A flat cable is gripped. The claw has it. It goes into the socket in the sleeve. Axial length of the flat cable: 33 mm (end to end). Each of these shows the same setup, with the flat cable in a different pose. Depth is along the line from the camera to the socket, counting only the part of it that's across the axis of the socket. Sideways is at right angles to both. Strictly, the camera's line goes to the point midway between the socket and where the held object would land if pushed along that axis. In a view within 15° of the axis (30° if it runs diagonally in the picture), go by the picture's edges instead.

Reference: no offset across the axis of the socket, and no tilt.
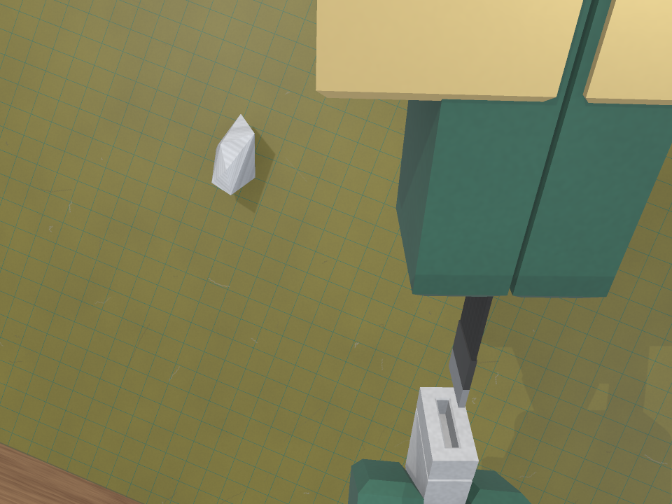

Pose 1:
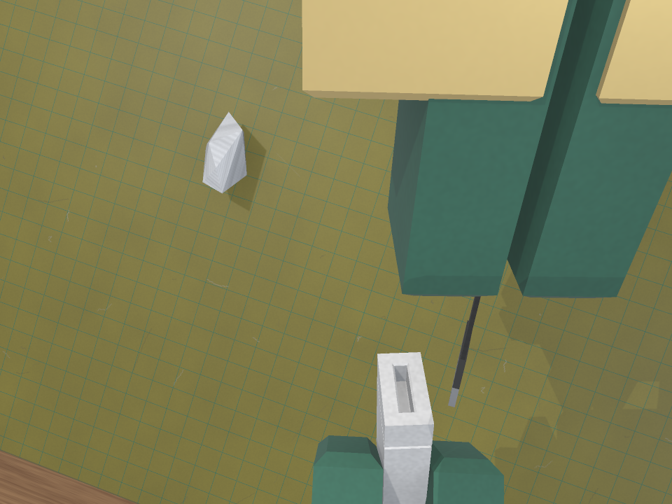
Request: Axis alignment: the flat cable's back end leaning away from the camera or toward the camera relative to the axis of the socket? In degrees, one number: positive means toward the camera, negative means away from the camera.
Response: 0.1

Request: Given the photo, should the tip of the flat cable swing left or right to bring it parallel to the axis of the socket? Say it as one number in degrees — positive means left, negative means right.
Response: -4.1

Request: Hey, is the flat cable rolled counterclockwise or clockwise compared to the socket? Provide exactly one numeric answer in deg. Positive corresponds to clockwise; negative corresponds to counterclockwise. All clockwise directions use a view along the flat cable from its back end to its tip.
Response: 19.5

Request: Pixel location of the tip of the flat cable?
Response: (455,386)

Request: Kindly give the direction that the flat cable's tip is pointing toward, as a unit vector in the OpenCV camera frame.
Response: [-0.03, 0.80, 0.60]

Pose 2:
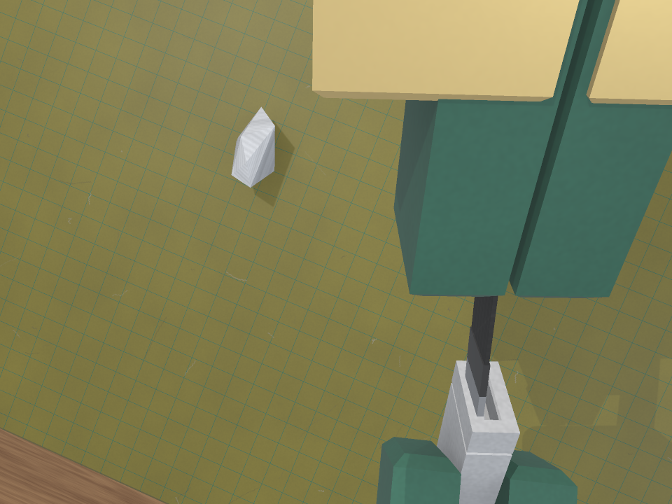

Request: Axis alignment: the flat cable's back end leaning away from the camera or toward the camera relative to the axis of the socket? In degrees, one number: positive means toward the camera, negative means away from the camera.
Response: -1.3

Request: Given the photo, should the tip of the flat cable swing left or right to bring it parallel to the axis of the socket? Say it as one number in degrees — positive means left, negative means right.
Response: 5.7

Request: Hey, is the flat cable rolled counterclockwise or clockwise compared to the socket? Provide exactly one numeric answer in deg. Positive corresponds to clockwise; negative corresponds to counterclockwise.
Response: -1.2

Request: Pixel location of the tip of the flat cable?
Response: (473,395)

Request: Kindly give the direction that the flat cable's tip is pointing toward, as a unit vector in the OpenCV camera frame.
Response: [0.05, 0.84, 0.54]

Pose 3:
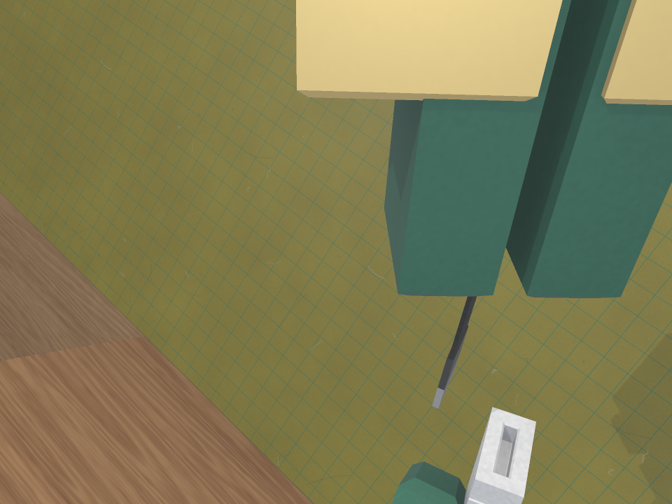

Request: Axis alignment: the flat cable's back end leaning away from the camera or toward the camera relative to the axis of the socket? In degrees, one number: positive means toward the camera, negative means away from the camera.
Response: -3.1

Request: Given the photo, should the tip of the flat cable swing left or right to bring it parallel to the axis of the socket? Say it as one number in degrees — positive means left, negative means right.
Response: -3.1

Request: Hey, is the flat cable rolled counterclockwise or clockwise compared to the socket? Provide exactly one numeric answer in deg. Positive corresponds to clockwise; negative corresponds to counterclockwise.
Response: 3.0

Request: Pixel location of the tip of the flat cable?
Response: (443,388)

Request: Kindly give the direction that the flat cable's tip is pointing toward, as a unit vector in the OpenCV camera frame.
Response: [-0.11, 0.81, 0.57]
